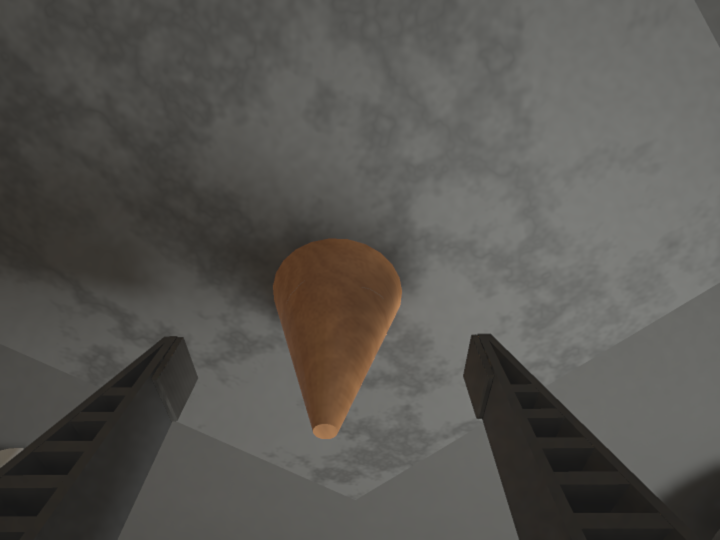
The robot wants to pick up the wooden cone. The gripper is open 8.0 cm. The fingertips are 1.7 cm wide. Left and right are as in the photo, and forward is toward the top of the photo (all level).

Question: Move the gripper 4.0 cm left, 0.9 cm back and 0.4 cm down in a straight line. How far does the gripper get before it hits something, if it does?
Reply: About 2.9 cm
